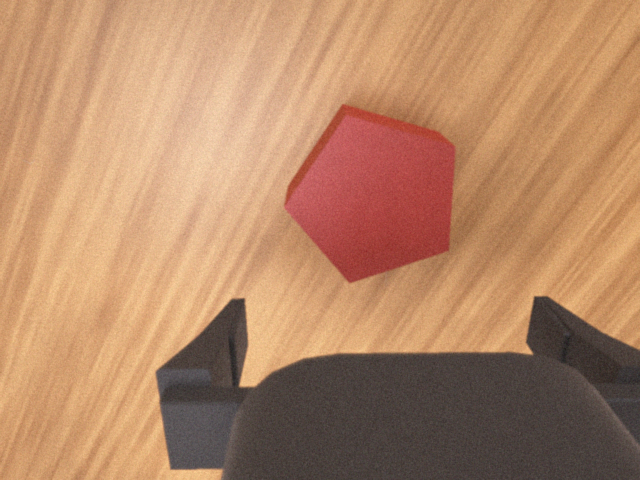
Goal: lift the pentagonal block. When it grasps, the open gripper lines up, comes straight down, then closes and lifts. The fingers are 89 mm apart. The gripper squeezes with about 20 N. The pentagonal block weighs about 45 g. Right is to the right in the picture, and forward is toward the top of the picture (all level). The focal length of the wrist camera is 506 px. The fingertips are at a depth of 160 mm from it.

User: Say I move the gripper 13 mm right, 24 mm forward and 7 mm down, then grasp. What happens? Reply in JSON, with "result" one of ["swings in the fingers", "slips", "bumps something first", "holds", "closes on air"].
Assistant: {"result": "closes on air"}

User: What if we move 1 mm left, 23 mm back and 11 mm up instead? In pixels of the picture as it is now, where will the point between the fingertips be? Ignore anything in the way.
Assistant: [386, 402]
